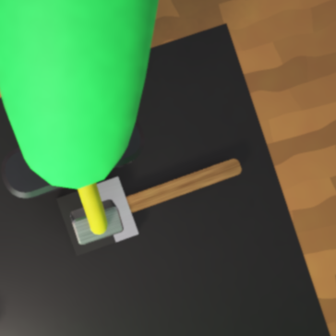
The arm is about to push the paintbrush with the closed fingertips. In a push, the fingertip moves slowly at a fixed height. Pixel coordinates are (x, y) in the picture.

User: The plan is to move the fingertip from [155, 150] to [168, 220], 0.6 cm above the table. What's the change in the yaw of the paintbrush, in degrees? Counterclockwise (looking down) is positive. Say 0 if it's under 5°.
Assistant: -29
